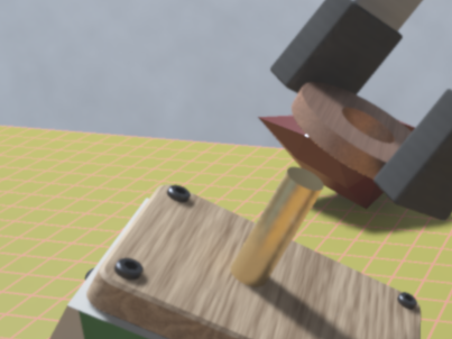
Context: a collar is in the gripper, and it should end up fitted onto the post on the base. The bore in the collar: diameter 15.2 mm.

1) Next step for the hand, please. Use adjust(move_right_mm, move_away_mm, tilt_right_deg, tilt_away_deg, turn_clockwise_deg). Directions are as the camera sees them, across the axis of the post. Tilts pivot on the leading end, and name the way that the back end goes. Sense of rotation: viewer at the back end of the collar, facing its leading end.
adjust(-6.3, -7.7, -2, -2, 0)
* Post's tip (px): [305, 178]
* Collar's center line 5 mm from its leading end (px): [368, 125]
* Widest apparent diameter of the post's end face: 40 px
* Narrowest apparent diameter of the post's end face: 17 px
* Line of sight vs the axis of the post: 65 deg
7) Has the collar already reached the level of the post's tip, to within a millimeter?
No
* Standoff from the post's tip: 12.0 mm
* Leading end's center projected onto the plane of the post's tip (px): [334, 179]
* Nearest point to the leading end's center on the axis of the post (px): [329, 139]
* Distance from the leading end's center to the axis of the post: 10.0 mm
